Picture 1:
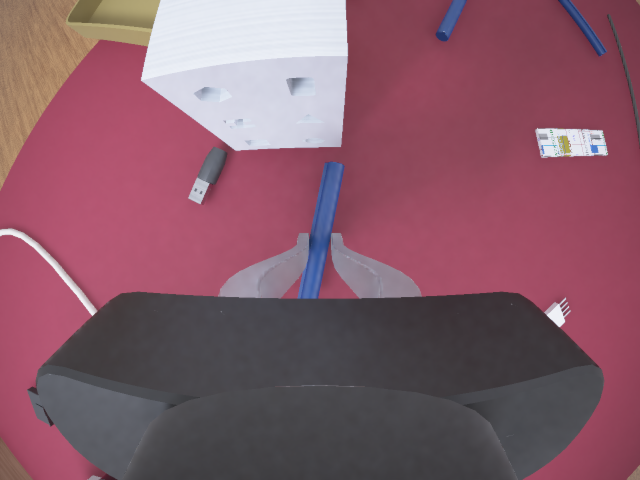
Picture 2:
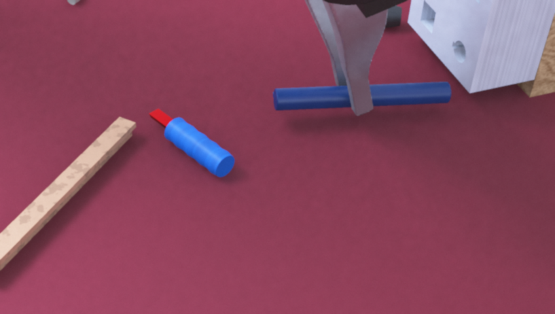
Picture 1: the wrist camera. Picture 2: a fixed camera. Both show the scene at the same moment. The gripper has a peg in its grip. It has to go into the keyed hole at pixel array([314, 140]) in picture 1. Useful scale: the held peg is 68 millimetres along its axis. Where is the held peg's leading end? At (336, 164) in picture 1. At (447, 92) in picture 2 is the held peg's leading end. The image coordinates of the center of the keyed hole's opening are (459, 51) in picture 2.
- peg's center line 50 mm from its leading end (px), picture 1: (315, 267)
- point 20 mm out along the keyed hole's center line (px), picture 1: (314, 184)
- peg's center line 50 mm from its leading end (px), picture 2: (321, 97)
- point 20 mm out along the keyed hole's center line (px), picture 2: (414, 60)
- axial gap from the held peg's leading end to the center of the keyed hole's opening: 9 mm
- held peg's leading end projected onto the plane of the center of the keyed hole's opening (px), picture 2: (466, 88)
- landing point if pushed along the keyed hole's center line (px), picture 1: (336, 146)
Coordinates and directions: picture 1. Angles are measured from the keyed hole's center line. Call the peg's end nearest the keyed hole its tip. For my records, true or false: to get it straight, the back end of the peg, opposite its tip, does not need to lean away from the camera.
False
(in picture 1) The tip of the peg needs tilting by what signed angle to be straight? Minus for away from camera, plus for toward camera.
+2°
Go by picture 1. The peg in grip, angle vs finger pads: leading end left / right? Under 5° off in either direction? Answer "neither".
right
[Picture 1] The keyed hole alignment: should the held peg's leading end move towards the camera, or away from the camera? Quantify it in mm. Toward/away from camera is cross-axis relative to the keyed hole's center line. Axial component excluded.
towards, 11 mm
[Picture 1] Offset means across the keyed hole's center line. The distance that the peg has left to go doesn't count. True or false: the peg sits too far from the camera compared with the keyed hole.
True
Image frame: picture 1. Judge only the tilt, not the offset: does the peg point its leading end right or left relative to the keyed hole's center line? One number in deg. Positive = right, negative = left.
11
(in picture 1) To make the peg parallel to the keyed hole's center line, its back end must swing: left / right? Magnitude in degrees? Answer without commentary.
right, 11°
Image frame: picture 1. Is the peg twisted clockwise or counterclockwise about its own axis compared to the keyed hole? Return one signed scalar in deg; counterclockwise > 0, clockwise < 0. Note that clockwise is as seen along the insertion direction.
16
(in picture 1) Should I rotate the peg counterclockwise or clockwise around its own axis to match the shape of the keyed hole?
clockwise
